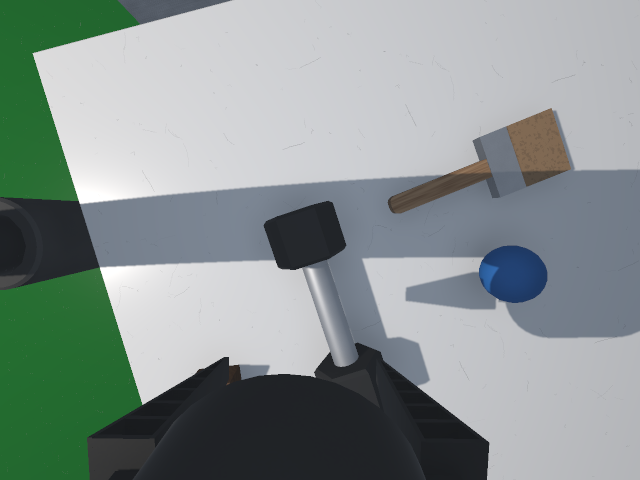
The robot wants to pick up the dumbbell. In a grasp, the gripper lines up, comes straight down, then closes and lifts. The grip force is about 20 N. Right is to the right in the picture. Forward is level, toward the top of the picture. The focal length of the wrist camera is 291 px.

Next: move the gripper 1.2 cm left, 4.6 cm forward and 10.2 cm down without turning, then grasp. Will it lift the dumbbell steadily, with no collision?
No.

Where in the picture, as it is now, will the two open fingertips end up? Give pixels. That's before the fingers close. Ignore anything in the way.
(249, 260) and (342, 261)

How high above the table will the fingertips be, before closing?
3.2 cm

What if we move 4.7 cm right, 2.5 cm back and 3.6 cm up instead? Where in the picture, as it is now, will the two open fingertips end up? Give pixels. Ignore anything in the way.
(309, 462) and (494, 464)

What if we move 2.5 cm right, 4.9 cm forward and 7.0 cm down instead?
(286, 262) and (391, 263)

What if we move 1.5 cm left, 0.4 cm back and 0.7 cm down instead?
(207, 367) and (349, 368)

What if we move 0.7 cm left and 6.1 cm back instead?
(219, 465) and (362, 467)

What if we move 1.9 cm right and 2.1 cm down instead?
(268, 350) and (399, 352)

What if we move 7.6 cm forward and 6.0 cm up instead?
(167, 248) and (412, 250)

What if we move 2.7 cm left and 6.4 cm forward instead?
(177, 257) and (329, 258)

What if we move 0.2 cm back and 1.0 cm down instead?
(234, 361) and (373, 363)
